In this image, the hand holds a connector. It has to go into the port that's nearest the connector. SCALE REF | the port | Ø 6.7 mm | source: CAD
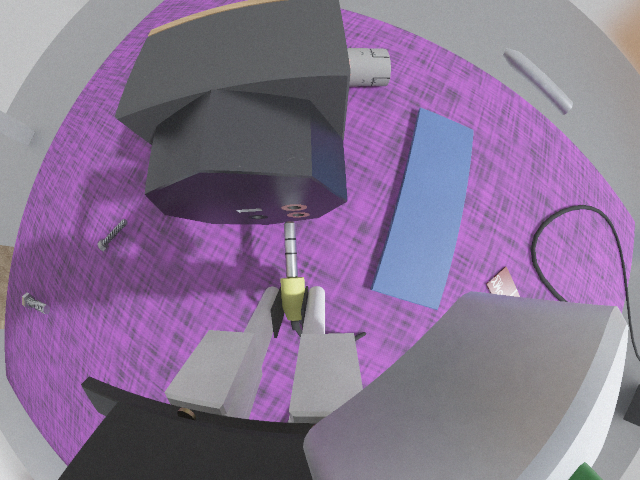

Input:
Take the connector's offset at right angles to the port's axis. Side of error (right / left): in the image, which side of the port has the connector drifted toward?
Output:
Left
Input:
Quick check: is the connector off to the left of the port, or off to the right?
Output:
It's off to the left.
